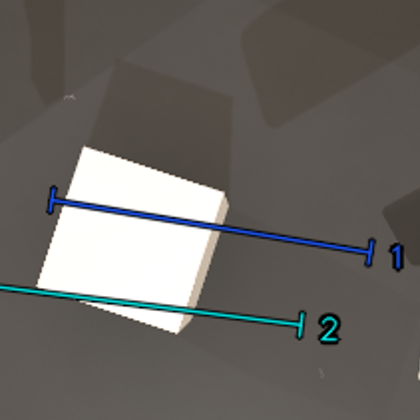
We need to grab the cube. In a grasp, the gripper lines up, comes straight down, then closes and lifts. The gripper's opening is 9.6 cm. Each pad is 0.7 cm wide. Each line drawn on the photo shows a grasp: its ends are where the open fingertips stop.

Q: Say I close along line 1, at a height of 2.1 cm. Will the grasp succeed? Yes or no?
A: Yes
